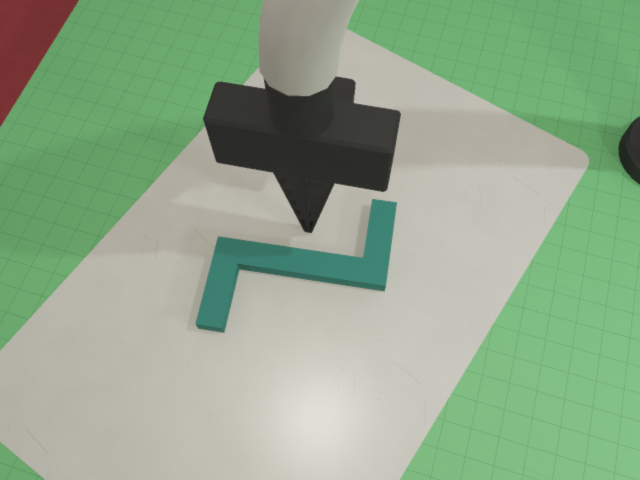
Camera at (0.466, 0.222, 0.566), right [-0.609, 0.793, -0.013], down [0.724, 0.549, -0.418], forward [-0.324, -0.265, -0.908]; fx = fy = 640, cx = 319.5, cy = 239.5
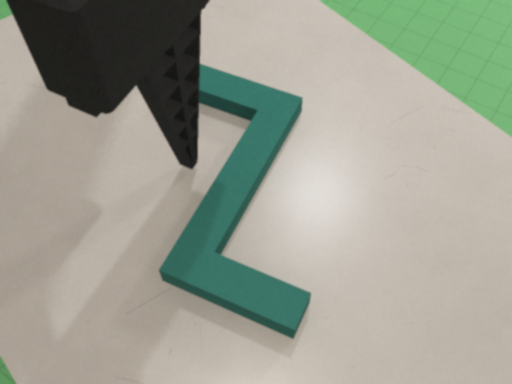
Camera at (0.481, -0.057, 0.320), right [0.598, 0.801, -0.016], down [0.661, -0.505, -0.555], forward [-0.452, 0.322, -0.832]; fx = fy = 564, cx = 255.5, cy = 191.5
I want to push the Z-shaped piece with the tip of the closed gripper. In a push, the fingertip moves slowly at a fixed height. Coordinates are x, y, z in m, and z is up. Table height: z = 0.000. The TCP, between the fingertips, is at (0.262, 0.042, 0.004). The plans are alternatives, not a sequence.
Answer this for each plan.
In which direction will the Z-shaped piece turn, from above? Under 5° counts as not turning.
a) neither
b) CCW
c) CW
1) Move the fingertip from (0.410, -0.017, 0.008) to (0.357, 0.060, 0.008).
b
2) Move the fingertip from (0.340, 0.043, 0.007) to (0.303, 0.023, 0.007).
c
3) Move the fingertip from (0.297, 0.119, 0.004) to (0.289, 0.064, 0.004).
b
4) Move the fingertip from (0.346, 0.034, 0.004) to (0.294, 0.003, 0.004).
c
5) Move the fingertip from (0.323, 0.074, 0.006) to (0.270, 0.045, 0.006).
a
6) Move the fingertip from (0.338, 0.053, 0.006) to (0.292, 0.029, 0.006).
c
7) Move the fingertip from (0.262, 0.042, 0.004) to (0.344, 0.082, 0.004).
a
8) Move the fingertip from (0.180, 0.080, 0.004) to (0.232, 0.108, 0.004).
c
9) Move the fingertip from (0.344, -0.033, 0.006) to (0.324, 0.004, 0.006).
a
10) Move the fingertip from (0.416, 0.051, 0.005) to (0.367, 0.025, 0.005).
c
